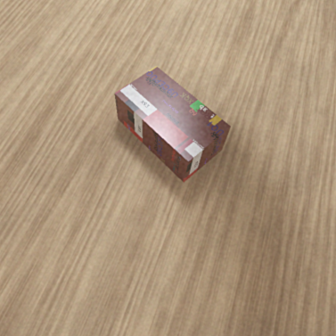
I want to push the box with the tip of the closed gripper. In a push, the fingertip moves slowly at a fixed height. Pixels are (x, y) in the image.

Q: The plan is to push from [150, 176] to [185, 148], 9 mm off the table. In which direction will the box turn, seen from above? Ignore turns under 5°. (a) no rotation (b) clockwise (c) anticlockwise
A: c
